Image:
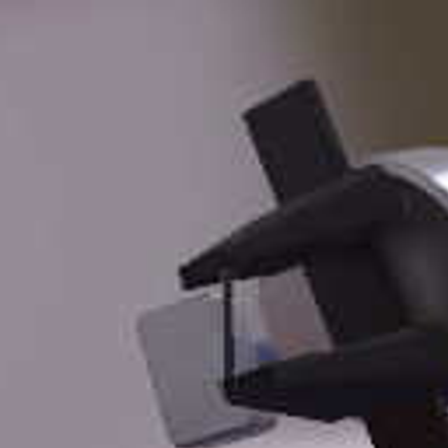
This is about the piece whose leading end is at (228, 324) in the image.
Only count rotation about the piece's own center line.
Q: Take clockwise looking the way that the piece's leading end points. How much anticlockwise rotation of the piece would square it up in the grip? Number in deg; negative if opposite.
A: -19

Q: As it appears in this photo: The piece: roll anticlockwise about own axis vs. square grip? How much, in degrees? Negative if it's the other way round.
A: -19

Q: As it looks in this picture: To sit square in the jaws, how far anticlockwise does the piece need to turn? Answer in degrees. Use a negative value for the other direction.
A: +19
